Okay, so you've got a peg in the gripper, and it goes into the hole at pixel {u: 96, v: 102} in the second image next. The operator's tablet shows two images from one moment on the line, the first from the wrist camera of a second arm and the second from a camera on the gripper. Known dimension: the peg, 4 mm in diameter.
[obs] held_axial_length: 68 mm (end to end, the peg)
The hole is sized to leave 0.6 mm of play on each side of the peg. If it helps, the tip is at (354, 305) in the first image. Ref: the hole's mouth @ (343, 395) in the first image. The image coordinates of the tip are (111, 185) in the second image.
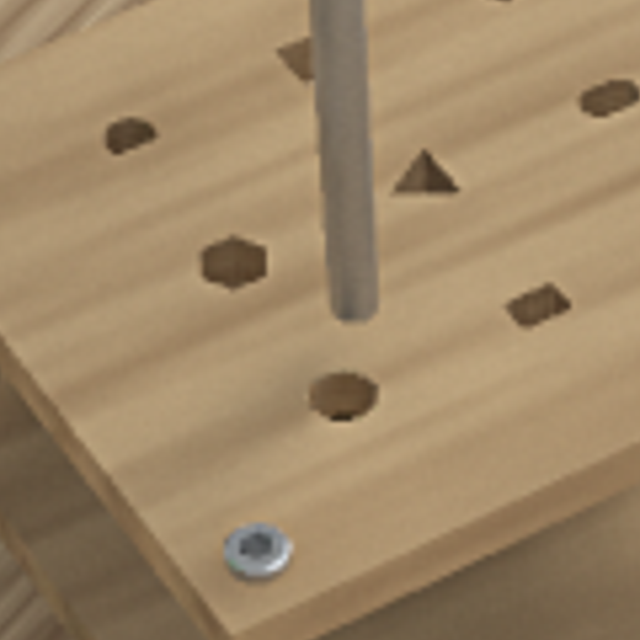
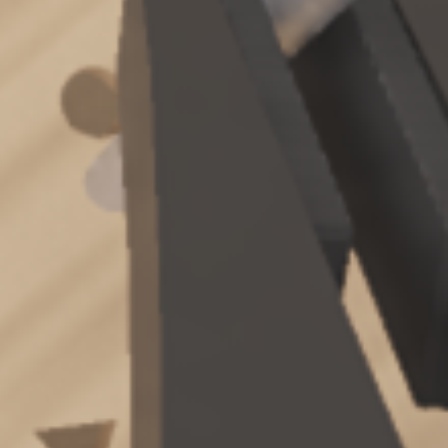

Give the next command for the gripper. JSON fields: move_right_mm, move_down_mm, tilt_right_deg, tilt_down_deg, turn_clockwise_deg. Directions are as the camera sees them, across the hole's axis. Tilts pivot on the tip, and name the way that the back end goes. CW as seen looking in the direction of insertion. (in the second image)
{"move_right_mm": 0.3, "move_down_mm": -6.2, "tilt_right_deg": 1, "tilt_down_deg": 8, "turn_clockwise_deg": 0}
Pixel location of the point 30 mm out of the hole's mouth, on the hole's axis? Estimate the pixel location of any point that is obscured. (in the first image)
(325, 107)
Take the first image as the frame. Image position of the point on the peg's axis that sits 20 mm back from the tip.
(345, 141)
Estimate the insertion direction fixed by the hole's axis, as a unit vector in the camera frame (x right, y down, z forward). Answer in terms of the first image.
[-0.02, 0.57, 0.82]
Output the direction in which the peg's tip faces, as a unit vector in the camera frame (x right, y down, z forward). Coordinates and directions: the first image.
[-0.03, 0.45, 0.89]
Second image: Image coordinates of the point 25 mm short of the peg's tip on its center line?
(175, 120)
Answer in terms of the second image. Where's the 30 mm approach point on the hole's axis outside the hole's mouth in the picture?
(188, 72)
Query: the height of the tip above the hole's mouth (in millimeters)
3.7 mm
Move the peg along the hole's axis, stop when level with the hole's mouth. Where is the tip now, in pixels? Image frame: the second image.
(101, 186)
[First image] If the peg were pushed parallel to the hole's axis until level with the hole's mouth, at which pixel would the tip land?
(356, 338)
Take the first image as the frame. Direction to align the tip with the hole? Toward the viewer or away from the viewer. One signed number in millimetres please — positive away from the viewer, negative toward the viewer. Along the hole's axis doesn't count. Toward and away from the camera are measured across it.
-6.1
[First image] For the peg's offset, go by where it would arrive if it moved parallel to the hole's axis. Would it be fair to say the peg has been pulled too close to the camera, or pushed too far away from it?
pushed
